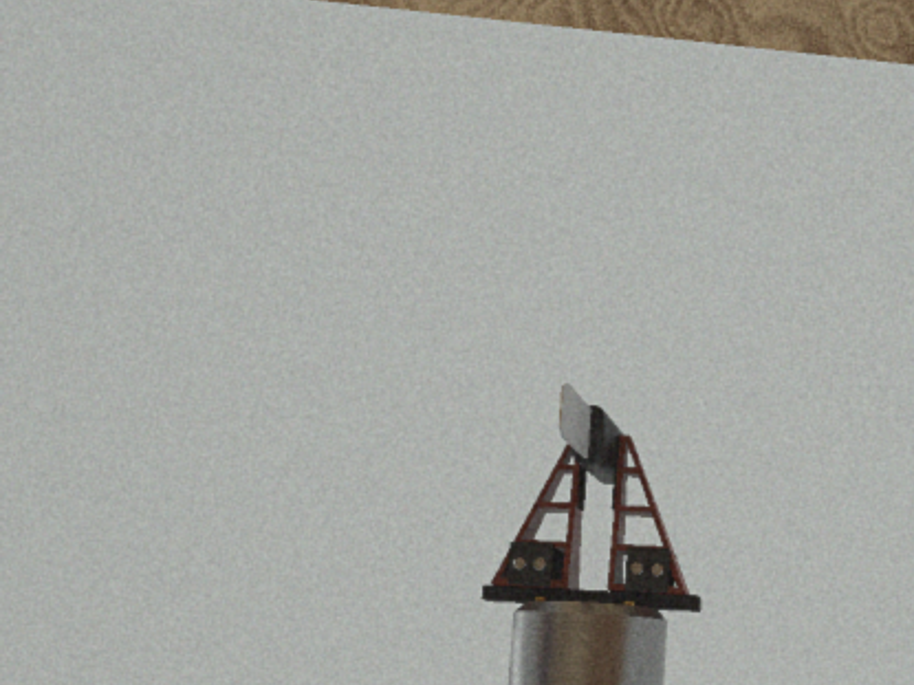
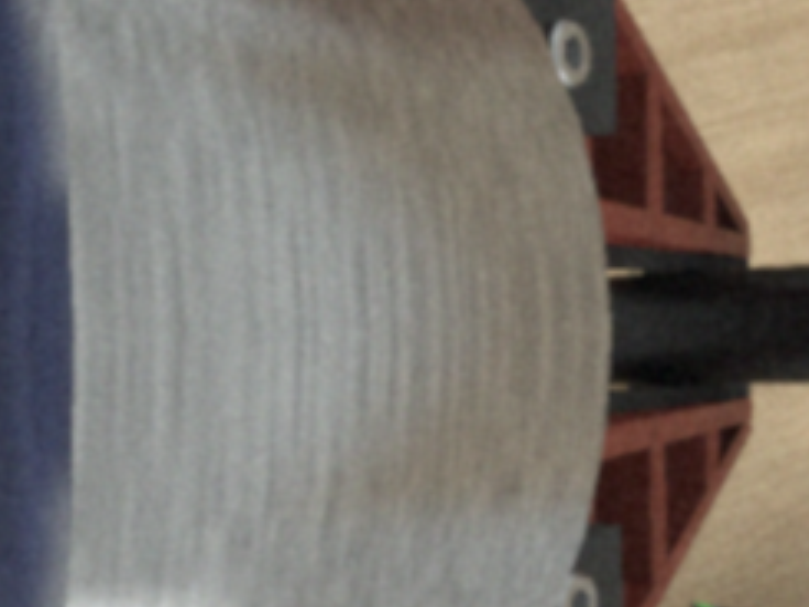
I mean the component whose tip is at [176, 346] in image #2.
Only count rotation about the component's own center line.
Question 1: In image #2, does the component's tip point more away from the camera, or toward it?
Away

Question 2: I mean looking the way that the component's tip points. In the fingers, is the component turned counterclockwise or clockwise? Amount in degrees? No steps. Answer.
0°
